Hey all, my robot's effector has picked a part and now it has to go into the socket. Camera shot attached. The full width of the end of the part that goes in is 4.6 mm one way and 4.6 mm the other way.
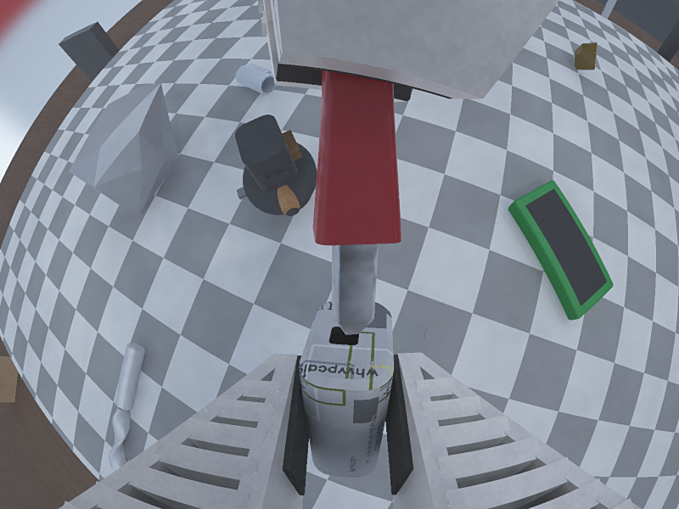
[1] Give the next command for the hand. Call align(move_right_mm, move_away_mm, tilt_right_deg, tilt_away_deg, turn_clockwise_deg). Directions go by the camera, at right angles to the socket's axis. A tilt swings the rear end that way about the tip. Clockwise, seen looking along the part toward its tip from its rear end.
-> align(-1.1, 11.8, 0, -4, 14)

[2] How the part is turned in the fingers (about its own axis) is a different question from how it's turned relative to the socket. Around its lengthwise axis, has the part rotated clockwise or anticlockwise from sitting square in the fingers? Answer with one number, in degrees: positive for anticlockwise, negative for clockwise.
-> -6

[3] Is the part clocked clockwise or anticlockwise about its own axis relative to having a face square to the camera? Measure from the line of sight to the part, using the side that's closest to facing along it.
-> anticlockwise

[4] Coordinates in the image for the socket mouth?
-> (344, 335)

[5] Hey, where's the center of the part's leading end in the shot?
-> (351, 330)

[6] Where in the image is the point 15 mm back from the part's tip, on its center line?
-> (354, 210)

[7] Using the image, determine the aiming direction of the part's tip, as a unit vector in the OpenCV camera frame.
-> [0.00, 0.95, 0.32]

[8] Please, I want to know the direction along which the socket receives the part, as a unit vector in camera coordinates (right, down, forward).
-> [0.01, 0.92, 0.40]

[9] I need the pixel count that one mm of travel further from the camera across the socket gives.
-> 3.5

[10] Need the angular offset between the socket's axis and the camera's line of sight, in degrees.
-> 51

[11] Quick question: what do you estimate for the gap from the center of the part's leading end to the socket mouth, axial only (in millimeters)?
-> 10.4

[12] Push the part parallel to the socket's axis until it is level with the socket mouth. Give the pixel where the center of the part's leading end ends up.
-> (350, 384)

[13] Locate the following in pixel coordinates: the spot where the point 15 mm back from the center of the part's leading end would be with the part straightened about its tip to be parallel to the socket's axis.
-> (353, 213)

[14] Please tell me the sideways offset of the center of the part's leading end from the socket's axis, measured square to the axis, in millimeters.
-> 11.8
